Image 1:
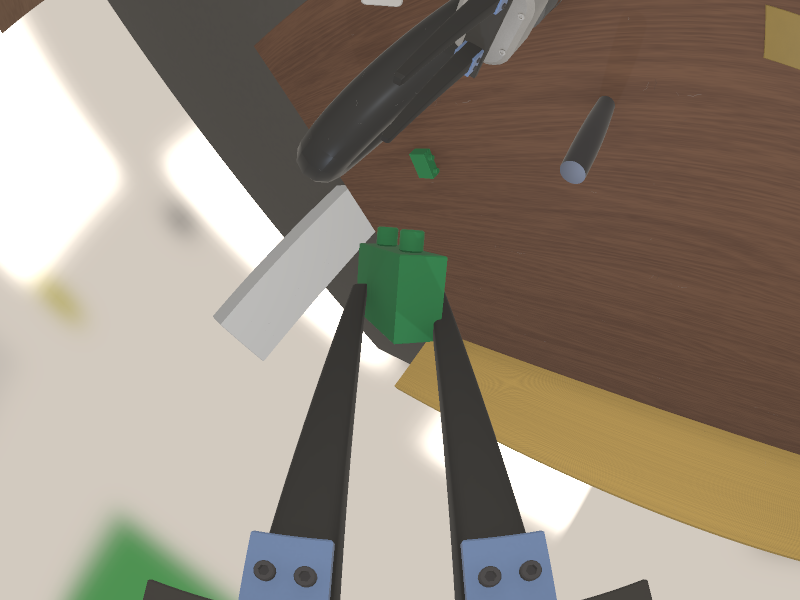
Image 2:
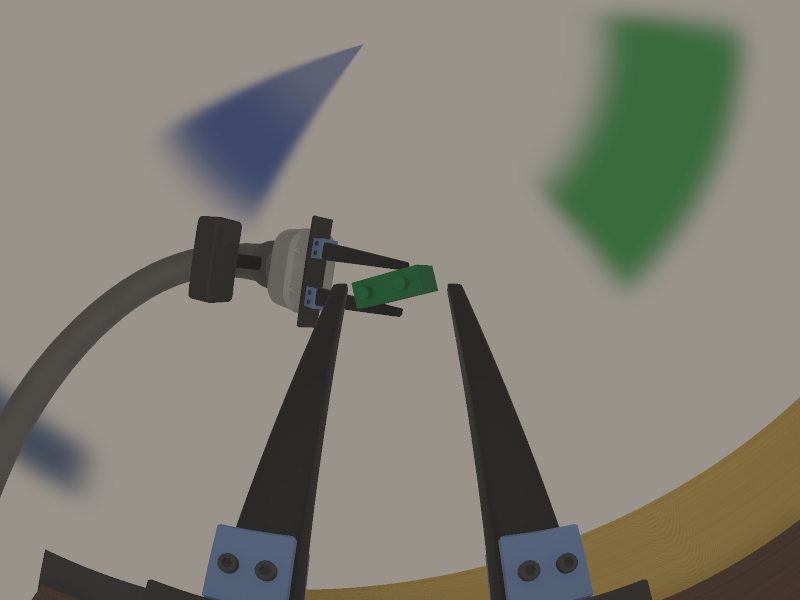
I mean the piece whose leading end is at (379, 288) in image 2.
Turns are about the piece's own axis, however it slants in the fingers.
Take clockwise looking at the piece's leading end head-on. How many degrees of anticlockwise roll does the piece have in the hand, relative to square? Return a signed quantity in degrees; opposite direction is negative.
22

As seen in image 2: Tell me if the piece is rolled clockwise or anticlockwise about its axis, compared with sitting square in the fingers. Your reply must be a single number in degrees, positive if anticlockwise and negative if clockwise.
22

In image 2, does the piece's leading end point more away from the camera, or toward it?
Toward
